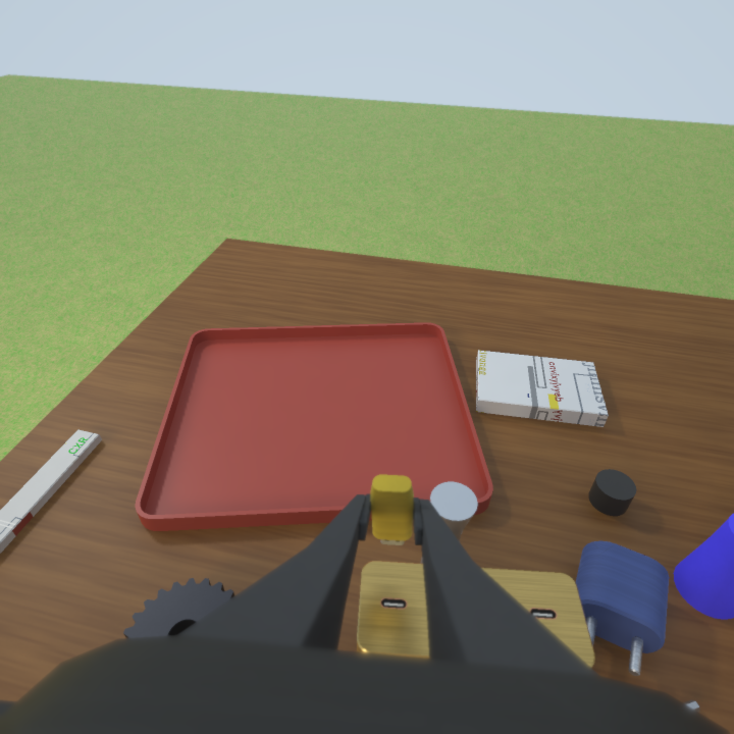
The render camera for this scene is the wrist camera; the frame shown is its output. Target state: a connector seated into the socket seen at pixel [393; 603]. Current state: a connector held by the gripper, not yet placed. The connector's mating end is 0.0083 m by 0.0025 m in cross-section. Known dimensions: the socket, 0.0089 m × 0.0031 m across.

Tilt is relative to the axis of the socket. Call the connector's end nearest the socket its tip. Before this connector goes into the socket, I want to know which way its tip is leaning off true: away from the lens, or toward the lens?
Away from the lens
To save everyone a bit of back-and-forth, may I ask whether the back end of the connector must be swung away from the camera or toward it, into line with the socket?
Away
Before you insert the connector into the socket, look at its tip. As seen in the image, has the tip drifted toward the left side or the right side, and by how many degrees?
The right side, 2.5 degrees
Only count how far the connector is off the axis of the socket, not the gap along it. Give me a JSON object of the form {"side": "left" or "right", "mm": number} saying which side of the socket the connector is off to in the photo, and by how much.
{"side": "left", "mm": 2.3}
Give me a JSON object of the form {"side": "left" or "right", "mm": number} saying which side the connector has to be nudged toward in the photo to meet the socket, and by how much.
{"side": "right", "mm": 2.3}
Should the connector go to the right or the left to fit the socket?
It should go to the right.
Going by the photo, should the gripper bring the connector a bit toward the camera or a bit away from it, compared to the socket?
A bit toward the camera, 13.3 mm.
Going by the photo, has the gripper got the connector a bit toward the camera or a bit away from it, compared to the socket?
A bit away from the camera, 13.3 mm.
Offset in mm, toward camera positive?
-13.3 mm
